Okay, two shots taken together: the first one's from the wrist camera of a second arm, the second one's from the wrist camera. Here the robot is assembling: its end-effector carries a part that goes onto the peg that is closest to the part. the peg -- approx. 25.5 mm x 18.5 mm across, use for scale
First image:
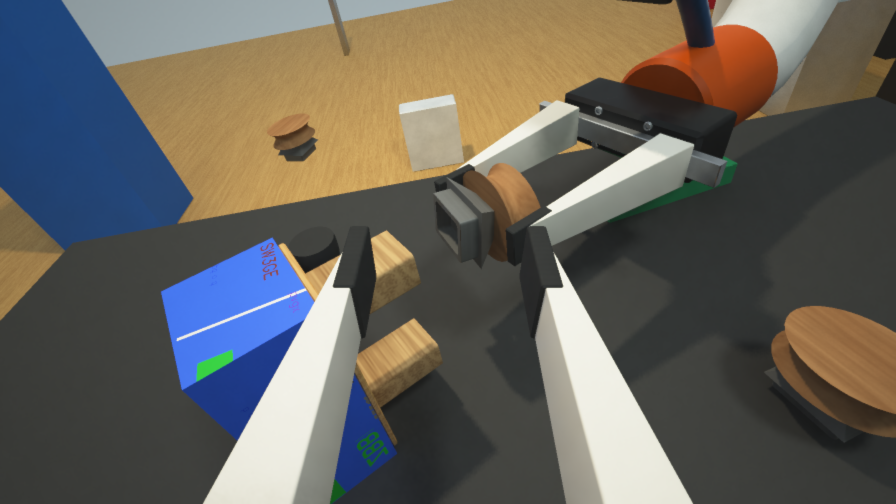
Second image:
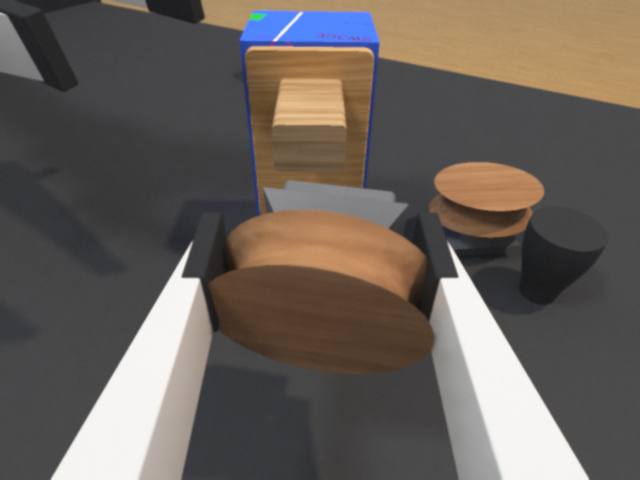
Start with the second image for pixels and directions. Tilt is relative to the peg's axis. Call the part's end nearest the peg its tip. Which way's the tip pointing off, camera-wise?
Toward the camera.

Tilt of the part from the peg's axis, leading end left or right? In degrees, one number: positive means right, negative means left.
+11

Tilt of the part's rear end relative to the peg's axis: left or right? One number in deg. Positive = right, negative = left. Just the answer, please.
-11

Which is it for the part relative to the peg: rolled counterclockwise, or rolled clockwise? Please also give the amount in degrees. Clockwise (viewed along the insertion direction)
counterclockwise, 1°

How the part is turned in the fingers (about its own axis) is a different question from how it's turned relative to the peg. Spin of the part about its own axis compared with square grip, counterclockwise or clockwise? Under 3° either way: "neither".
neither

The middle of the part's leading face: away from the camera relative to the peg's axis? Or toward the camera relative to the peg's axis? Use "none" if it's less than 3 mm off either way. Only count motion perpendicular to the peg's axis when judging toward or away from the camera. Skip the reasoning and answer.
away

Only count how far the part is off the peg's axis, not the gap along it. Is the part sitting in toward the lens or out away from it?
out

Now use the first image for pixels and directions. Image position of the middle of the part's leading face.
[446, 227]

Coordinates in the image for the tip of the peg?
[403, 256]

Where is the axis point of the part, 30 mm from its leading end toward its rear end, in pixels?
[497, 212]

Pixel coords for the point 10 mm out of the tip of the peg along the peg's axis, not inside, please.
[421, 246]

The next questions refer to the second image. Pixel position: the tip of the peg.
[309, 149]

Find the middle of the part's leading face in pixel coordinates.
[338, 217]

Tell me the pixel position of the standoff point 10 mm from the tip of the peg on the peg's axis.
[308, 164]

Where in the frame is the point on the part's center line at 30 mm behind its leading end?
[320, 296]

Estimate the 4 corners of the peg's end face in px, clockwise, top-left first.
[271, 124], [347, 125], [344, 172], [274, 171]

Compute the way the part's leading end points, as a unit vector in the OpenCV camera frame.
[0.18, -0.72, 0.67]

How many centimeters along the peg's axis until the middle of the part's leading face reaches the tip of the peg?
3.1 cm

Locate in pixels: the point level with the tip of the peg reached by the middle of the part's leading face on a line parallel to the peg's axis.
[335, 164]

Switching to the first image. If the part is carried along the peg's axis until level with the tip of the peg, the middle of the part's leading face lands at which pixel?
[395, 256]
